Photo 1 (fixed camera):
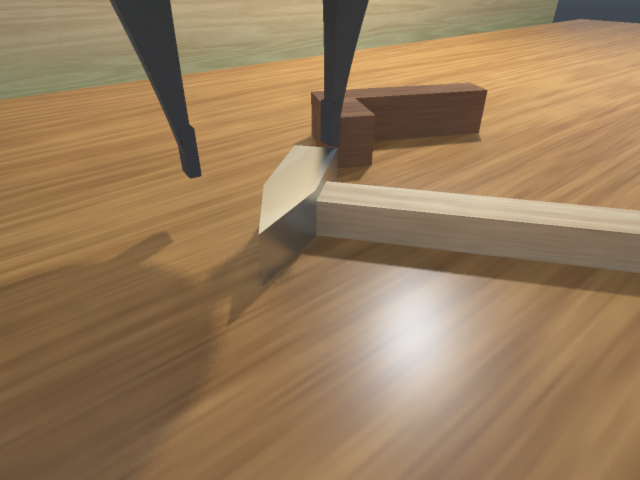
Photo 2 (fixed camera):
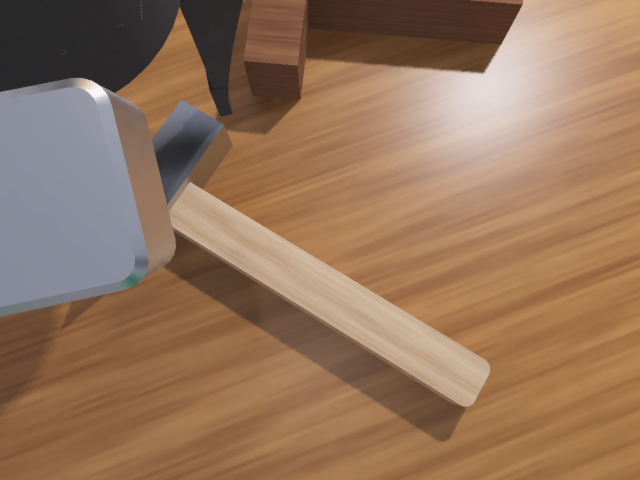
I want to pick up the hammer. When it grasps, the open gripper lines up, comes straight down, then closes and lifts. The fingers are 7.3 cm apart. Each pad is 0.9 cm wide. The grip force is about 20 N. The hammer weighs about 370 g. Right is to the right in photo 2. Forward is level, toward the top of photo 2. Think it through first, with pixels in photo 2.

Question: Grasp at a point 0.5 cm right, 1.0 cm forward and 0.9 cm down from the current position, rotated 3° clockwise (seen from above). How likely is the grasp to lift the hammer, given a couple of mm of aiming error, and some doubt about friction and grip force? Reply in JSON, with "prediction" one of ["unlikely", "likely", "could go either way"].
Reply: Open fingertips: [81, 124] and [232, 99]
Their height above the table: 1.5 cm
Way in: clear.
The fingers overlap it by 0.9 cm from their tips.
They only catch its edge, so the first finger pushes it aside.
Answer: {"prediction": "unlikely"}
